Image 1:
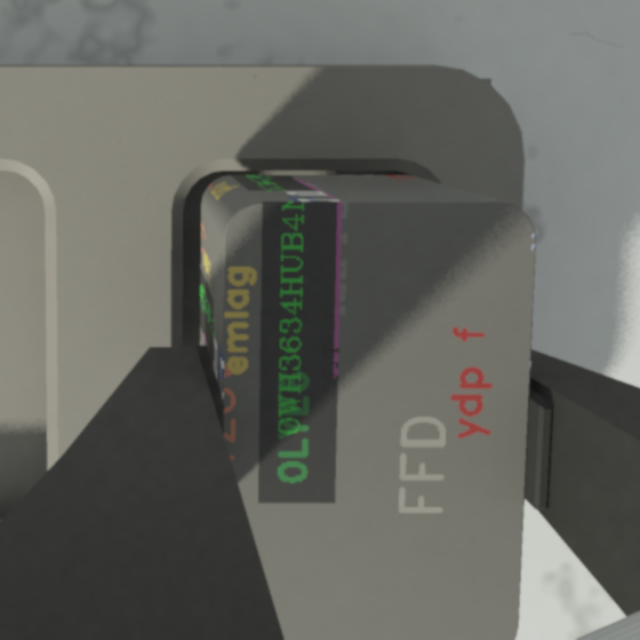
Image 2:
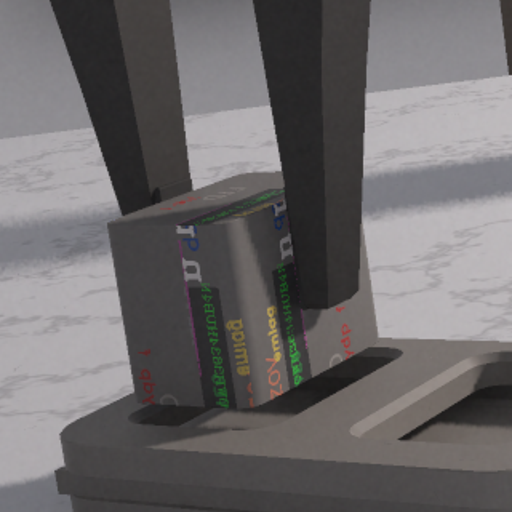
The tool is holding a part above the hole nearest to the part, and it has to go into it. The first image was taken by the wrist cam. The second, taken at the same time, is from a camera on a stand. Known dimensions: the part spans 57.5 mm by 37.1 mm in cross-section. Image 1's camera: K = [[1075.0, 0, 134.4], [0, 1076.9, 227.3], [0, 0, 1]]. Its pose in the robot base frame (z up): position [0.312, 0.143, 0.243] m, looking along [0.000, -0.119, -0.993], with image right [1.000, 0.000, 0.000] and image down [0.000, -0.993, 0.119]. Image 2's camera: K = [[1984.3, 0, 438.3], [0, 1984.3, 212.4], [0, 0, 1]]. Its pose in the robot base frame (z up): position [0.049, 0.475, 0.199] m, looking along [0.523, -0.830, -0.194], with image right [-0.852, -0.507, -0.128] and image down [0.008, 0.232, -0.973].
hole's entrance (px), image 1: [307, 357]
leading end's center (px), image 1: [314, 353]
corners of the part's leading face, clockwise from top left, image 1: [201, 175], [435, 175], [424, 524], [198, 524]
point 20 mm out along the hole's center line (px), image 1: [329, 390]
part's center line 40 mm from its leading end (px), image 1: [368, 428]
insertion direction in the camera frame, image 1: [0.00, -0.12, 0.99]
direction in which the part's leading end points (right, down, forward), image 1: [0.00, -0.12, 0.99]
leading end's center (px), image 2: [260, 369]
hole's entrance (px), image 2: [269, 384]
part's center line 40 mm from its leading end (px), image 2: [236, 211]
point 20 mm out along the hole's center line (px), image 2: [257, 306]
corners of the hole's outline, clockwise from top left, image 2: [124, 420], [273, 345], [405, 350], [263, 428]
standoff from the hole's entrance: 0.0042 m
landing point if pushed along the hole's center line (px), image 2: [263, 386]
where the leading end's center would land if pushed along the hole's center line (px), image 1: [310, 347]

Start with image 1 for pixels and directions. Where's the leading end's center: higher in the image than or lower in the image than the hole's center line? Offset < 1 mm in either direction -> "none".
higher

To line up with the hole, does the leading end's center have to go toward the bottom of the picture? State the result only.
yes

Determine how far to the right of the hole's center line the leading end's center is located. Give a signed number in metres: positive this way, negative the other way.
0.0005
